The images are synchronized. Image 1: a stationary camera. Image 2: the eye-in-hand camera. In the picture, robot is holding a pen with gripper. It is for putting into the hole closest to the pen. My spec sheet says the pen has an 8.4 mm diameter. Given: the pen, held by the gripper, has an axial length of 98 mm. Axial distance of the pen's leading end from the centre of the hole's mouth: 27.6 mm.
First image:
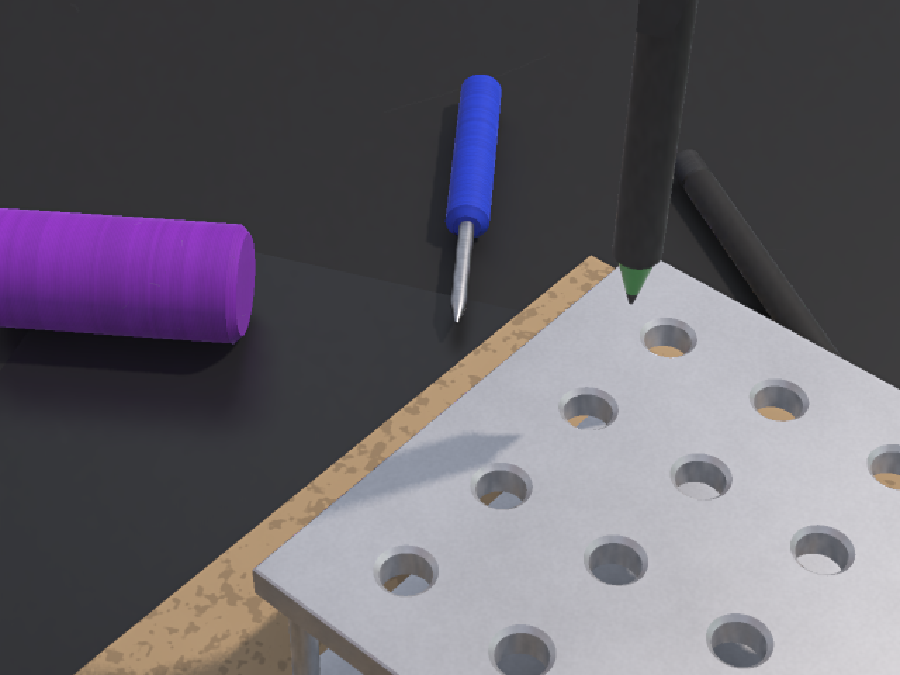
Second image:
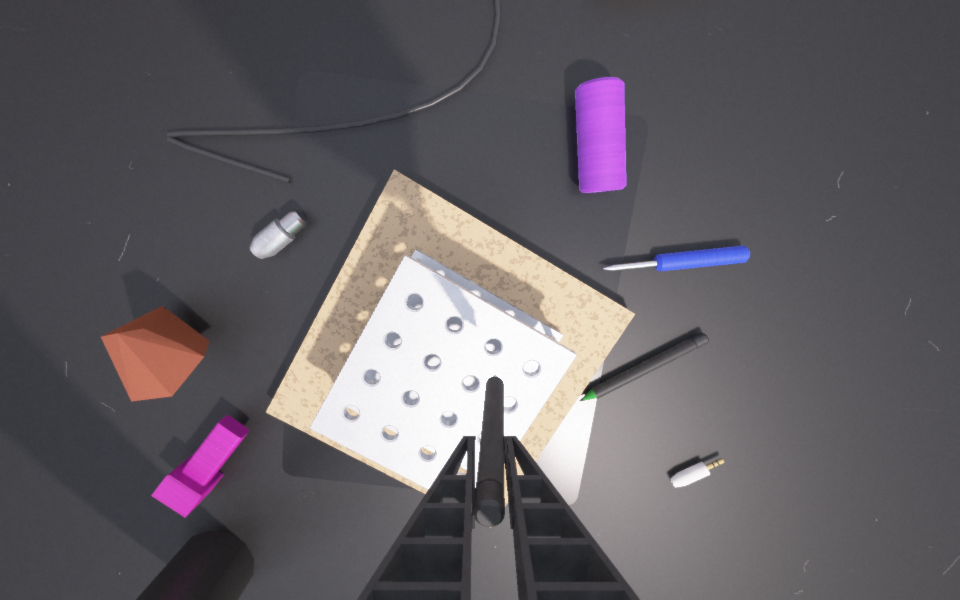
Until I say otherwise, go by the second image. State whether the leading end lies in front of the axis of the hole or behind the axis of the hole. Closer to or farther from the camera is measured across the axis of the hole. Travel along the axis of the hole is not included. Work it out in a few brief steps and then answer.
The second image: leading end at (495, 375), hole at (493, 347)
The first image: leading end at (630, 302), hole at (588, 408)
Let g be the gap along the axis, d the offset away from the second image's camera, and s the offset to the right in the second image
s ≈ -0.9 mm
In the second image it looks 13.6 mm out along the axis: 0.31 g + 0.95 d + 0.01 s = 13.6
In the first image it looks 18.8 mm out along the axis: 0.69 g + 0.05 d + 0.72 s = 18.8
Solving: g = 27.8 mm, d = 5.3 mm
Answer: behind
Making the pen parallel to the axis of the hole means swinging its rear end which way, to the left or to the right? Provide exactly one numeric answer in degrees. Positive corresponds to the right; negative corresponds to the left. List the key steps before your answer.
Leading end at (495, 375)
50 mm back along its center line: (493, 425)
If it were straight, that would be at (500, 424)
The difference has a component of 8.0 px to the left
At about 2.66 px/mm, that's 8.0 / 2.66 = 3.0 mm
Its rear end leans asin(3.0 / 50) = 3° that way, so its leading end points to the right
Answer: 3
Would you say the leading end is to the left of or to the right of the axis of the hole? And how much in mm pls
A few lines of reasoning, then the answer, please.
Leading end at (495, 375), hole at (493, 347)
Gap along the axis ≈ 27.6 mm
Pushed straight in, it lands at (493, 356)
Its miss has a component of 1.5 px to the left
Scale that way ≈ 1.8 px/mm
Offset = 1.5 / 1.8 = 0.8 mm
Answer: left, 0.8 mm
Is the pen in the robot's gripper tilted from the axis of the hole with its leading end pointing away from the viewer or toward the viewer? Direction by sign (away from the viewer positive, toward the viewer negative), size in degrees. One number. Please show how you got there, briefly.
If it were straight, the pen would be seen about 22° from end-on
It's seen about 22° from end-on
Its rear end leans 22 - 22 = 0°
Answer: 0
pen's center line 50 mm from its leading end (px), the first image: (659, 73)
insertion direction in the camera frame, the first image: [-0.01, 0.72, 0.69]
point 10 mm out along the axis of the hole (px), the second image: (494, 353)
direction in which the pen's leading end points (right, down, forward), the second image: [0.05, -0.20, 0.98]
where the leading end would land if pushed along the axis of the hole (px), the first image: (618, 413)
